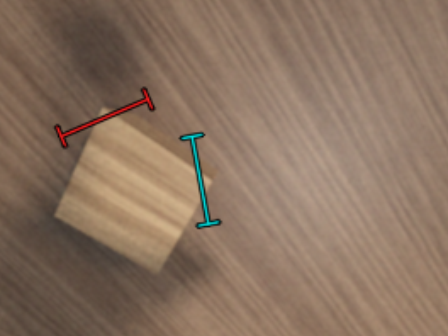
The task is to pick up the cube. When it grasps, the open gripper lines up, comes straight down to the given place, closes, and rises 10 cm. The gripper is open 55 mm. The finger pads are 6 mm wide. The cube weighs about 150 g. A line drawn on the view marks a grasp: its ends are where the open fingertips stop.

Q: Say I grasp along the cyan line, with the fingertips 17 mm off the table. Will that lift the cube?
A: No.
